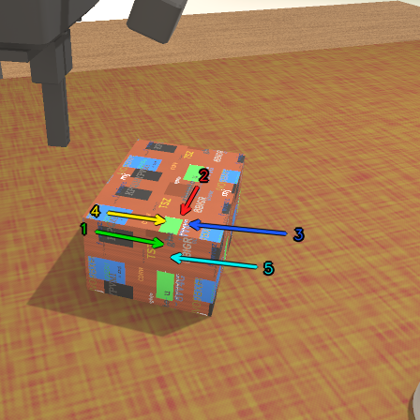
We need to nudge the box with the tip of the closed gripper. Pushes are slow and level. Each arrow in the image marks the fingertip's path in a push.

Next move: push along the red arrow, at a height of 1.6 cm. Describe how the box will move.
It slides along with almost no turn.

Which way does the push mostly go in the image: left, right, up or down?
down

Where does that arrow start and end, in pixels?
From [197, 187] to [182, 213]
